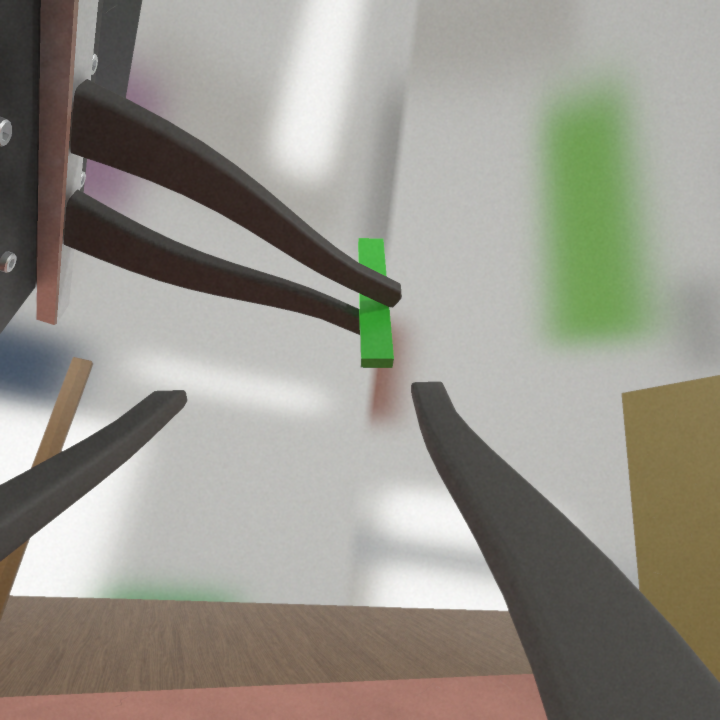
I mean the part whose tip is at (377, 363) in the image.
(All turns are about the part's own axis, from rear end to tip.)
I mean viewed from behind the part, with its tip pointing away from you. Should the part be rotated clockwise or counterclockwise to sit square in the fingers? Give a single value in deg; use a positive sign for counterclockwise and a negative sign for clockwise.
29

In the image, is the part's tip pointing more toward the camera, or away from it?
Toward

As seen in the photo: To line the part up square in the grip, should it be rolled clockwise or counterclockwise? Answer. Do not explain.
Clockwise

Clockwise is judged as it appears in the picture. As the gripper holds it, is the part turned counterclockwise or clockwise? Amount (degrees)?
Counterclockwise, 29°

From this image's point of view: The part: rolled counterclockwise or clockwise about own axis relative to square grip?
Counterclockwise
